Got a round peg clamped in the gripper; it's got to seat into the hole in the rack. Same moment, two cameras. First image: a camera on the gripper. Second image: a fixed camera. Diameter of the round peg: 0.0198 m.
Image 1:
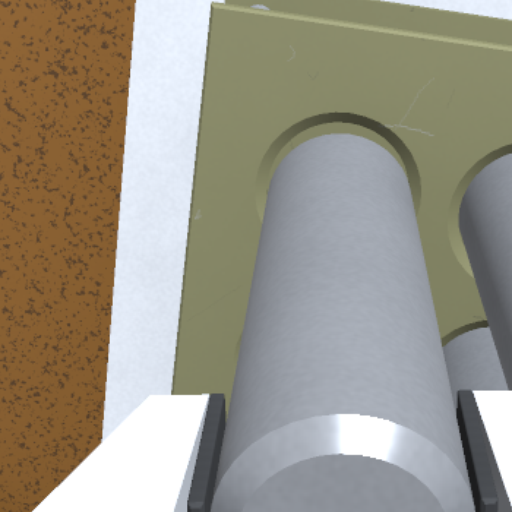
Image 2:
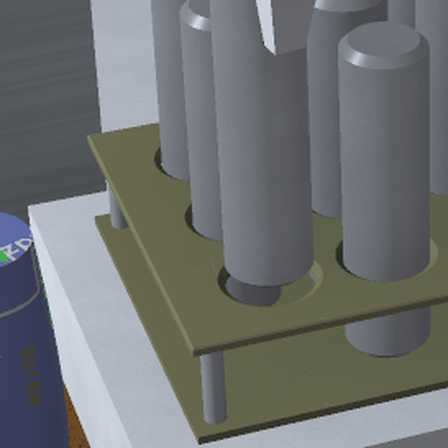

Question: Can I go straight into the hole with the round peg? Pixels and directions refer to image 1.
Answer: Yes. It's lined up and straight, so push it straight in.
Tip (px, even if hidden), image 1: (339, 198)
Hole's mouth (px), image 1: (338, 193)
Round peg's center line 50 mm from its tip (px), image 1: (340, 364)
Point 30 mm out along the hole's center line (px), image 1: (339, 275)
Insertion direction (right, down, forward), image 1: [0.00, -0.37, 0.93]
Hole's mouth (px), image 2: (270, 277)
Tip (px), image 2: (269, 268)
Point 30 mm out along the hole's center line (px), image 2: (265, 162)
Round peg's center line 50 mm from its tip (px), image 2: (260, 72)
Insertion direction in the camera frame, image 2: [-0.04, 0.85, 0.53]
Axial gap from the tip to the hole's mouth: 2 mm
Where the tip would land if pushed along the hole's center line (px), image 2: (270, 276)
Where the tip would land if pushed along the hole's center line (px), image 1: (339, 193)
